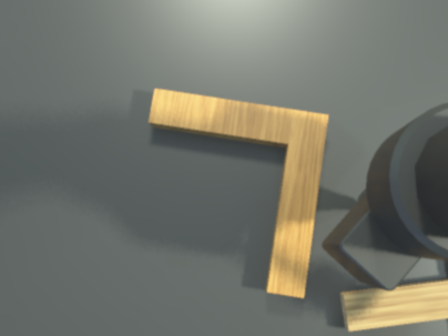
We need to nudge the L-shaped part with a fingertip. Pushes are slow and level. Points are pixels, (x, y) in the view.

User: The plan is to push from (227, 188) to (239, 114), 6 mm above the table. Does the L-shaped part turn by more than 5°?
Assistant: Yes.
